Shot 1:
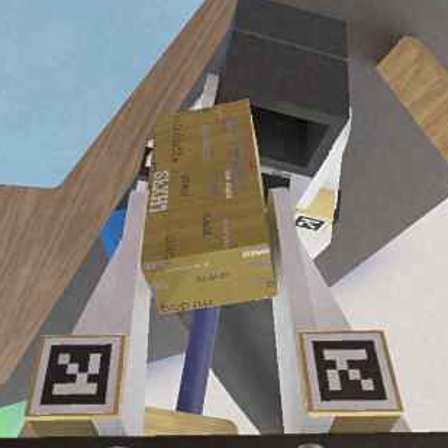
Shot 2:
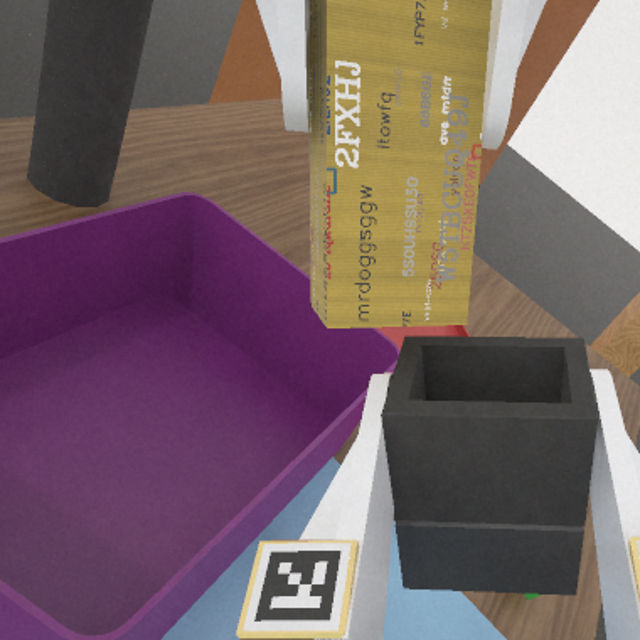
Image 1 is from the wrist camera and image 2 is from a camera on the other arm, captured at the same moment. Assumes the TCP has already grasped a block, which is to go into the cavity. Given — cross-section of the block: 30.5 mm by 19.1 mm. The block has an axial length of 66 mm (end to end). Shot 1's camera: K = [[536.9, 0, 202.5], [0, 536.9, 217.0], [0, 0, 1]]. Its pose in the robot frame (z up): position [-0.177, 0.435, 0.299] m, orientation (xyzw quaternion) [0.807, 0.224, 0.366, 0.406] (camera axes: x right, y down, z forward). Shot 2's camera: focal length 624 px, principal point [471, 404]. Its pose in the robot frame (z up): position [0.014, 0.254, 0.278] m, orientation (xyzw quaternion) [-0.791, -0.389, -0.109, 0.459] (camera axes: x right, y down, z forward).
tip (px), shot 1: [207, 132]
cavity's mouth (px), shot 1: [271, 136]
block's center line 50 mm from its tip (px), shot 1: [209, 234]
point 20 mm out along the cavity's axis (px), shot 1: [268, 178]
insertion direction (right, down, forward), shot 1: [0.14, -0.80, 0.59]
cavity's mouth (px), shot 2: [491, 372]
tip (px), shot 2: [387, 315]
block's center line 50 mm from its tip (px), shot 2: [396, 63]
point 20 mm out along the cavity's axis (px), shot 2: [491, 290]
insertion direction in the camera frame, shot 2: [0.02, 0.81, 0.58]
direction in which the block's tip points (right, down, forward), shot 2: [-0.08, 0.92, 0.37]
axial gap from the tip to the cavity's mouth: 11.4 mm
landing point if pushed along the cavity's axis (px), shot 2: [392, 358]
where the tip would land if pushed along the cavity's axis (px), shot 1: [212, 109]

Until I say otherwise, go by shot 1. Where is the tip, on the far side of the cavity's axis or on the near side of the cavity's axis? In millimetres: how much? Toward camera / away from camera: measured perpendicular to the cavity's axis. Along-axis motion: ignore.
near side, 9.0 mm

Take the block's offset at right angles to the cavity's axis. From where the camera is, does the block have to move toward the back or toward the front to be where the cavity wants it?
back

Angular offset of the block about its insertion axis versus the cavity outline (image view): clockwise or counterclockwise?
counterclockwise

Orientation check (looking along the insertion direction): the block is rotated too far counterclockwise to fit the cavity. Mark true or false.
True

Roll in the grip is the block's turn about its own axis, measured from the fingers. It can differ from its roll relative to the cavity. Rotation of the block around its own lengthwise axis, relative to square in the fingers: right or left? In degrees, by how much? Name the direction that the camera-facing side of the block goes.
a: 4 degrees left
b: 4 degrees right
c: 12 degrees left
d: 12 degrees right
c

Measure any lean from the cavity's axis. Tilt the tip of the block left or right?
Right

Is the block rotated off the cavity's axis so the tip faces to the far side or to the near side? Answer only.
far side

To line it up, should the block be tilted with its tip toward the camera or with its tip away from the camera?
Tilt it 13° with its tip toward the camera.

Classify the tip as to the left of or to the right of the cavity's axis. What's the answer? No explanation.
left

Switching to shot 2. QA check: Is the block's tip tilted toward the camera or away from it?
The tip is tilted 13° toward the camera.

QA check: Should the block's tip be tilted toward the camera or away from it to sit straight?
The tip should be tilted 13° away from the camera.
